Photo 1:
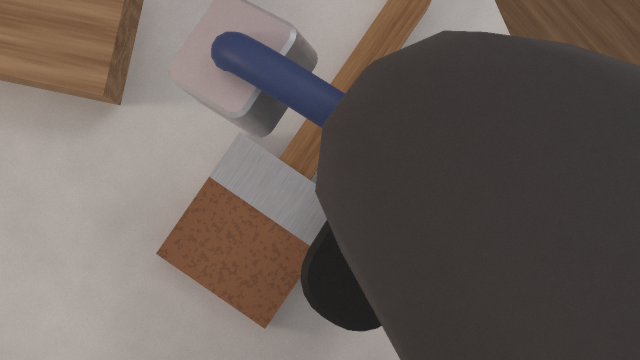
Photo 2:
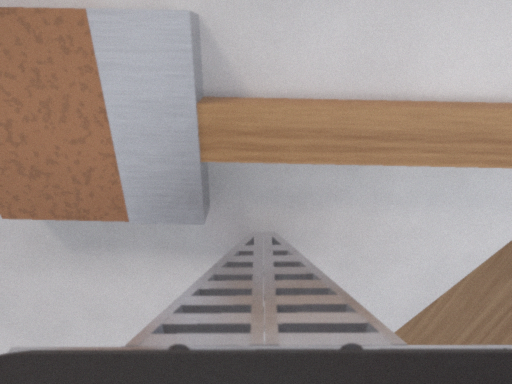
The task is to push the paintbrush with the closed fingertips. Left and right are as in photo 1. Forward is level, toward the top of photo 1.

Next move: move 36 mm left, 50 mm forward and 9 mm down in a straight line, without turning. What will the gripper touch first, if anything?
The paintbrush
